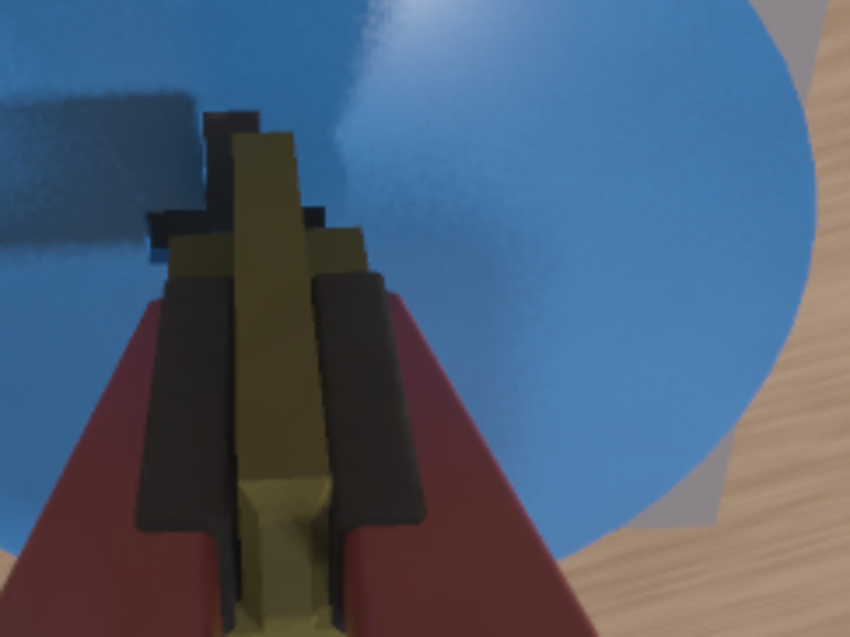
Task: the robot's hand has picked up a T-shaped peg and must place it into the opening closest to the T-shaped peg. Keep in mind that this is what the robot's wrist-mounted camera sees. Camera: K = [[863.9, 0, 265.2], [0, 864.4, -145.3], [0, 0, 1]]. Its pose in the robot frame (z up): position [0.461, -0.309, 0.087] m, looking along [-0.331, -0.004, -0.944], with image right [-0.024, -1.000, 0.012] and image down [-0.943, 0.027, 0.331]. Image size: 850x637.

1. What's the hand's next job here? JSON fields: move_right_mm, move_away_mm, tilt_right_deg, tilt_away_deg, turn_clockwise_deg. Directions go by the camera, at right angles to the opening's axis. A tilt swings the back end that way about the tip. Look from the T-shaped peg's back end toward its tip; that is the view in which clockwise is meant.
{"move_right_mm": -3.1, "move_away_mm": 2.7, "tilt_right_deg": -2, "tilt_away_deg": -3, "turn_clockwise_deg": 0}
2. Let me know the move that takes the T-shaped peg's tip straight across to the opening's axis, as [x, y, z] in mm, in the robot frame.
[-2.6, 3.2, 0.0]
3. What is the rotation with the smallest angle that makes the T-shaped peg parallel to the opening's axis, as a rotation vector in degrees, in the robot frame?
[-2, 4, 0]
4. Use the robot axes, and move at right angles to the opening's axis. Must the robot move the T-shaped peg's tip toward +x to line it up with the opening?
no
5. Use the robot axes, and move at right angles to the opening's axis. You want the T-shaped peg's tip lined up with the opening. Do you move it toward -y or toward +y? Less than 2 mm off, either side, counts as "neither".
+y
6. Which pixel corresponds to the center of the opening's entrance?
[233, 189]
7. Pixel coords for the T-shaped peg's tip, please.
[265, 199]
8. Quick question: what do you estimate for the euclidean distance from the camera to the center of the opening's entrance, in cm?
9.3 cm
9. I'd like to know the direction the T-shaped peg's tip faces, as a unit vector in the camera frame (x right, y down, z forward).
[-0.04, -0.39, 0.92]
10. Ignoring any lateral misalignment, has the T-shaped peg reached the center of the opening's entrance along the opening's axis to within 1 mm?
no
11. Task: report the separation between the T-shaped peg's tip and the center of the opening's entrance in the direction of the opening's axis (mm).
4.6
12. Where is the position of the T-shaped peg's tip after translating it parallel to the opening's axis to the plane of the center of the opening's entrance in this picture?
[264, 167]
